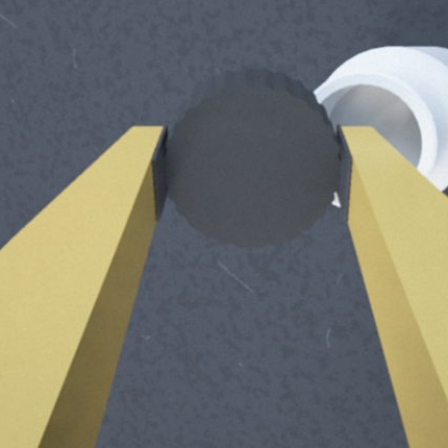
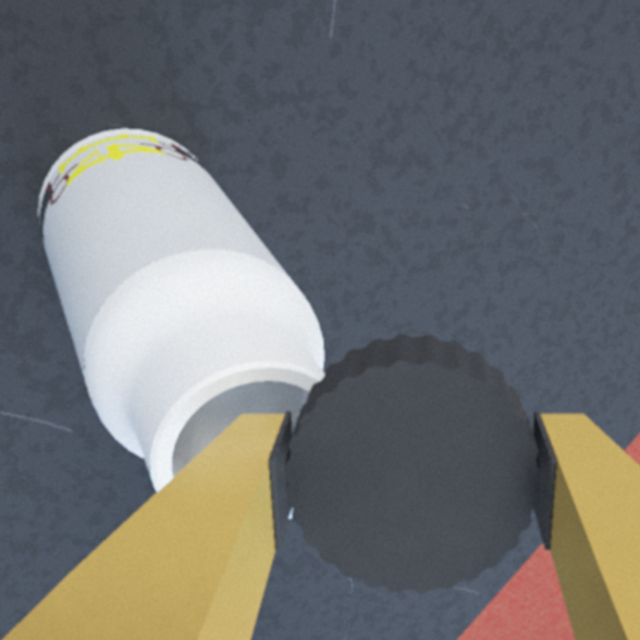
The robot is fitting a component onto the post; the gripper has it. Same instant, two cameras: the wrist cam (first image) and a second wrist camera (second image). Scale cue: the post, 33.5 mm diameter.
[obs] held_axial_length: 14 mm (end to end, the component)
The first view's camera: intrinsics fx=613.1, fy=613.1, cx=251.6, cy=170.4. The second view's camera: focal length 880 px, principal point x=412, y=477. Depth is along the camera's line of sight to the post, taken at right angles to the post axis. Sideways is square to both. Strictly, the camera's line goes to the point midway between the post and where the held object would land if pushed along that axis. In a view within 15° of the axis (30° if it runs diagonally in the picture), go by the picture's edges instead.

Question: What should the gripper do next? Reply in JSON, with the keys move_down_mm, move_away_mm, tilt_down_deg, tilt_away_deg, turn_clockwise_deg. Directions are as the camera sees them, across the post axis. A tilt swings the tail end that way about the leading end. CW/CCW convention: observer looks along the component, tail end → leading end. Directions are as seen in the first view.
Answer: {"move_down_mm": 9.3, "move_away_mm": -21.6, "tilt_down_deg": -23, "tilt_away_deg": 16, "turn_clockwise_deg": 0}
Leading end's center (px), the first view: x=252, y=146
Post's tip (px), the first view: x=362, y=143
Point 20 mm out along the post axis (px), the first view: x=337, y=157
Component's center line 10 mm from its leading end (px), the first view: x=252, y=164
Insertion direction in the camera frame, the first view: [0.41, -0.18, 0.89]
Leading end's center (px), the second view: x=412, y=448
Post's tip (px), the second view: x=256, y=454
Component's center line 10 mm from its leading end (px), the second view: x=412, y=473
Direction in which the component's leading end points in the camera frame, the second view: [0.00, -0.42, 0.91]
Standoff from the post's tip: 10.1 mm
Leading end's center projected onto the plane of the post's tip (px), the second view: x=388, y=416
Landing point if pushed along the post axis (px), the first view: x=268, y=141
